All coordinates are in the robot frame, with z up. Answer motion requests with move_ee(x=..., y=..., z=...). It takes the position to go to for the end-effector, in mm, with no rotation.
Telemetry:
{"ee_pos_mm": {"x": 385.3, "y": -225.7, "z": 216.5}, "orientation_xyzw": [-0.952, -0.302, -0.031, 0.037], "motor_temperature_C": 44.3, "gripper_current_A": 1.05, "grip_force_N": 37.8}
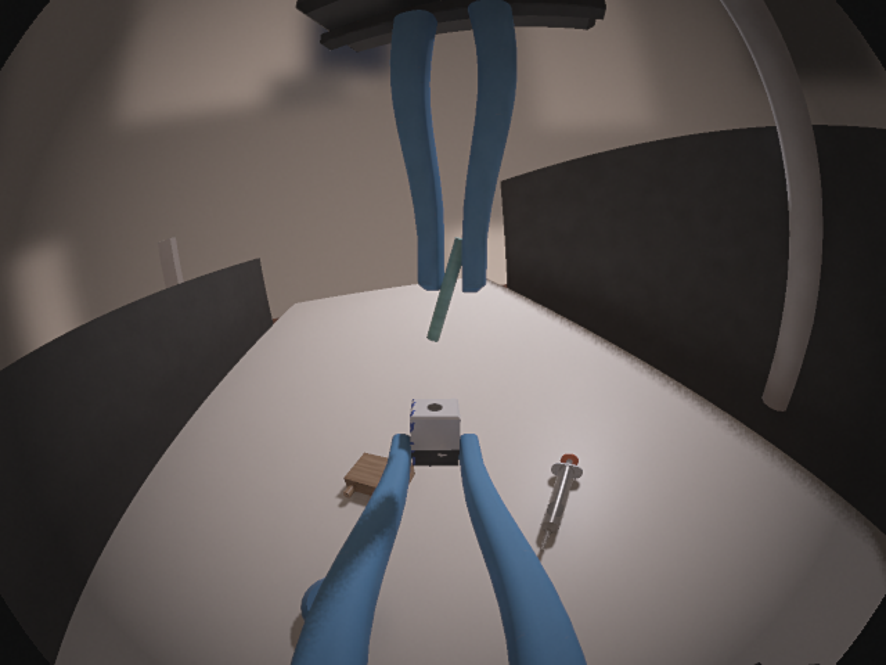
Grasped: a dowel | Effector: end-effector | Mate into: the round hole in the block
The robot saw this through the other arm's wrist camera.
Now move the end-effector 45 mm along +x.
move_ee(x=430.3, y=-225.7, z=216.5)

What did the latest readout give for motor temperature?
44.3 C
